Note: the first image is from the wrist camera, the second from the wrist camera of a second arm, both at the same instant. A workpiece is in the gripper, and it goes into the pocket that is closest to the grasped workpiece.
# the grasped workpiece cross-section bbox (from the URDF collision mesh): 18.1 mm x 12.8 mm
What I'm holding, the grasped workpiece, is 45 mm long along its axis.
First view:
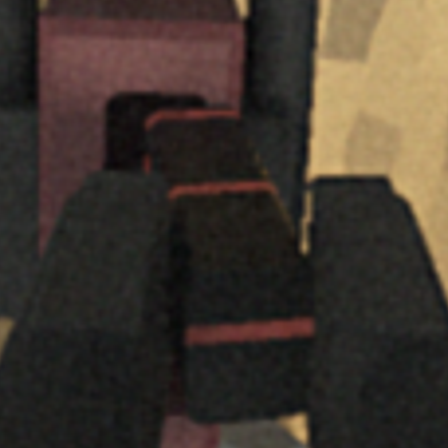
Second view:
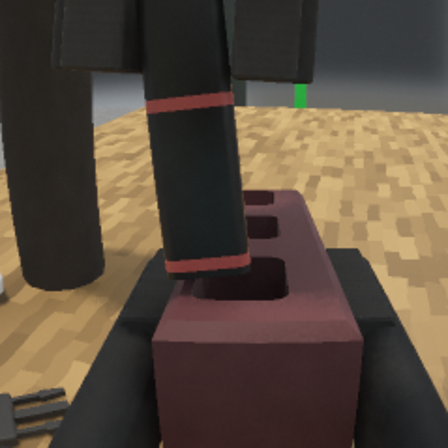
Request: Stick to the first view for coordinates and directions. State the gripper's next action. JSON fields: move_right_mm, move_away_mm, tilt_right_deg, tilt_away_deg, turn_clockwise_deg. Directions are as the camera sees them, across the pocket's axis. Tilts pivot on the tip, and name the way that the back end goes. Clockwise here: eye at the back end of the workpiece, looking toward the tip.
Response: {"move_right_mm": -4.9, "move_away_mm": -0.4, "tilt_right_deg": -5, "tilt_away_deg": -2, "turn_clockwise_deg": 3}
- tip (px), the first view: [193, 170]
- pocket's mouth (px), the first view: [157, 162]
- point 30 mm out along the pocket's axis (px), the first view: [157, 258]
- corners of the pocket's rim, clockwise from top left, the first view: [104, 90], [214, 93], [207, 230], [102, 226]
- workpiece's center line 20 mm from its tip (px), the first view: [214, 236]
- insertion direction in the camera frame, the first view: [-0.04, -0.20, 0.98]
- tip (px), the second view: [211, 259]
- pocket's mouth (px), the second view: [241, 276]
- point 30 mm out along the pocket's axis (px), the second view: [239, 94]
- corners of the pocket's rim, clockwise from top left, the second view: [202, 256], [283, 256], [290, 300], [188, 299]
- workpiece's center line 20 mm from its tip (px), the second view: [197, 140]
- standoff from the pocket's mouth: 2.9 mm
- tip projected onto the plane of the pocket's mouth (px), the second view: [211, 275]
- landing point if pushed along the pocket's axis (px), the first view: [192, 163]
